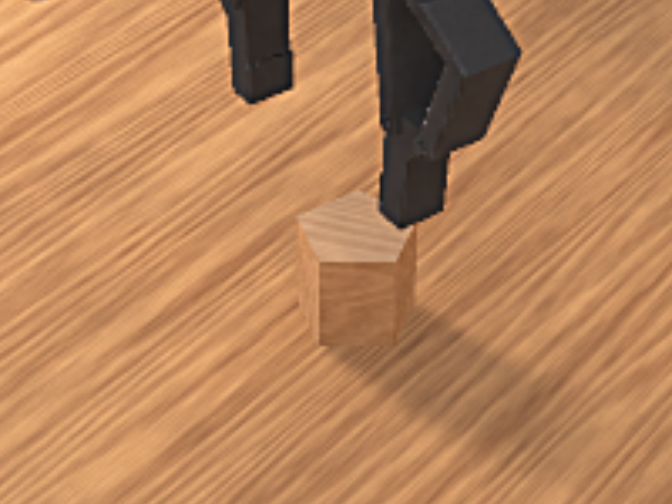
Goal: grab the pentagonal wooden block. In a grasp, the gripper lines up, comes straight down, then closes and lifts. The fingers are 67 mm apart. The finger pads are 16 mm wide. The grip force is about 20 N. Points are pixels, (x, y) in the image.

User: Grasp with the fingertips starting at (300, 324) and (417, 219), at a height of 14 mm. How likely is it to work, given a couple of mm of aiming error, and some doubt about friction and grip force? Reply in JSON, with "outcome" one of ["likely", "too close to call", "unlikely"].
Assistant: {"outcome": "likely"}
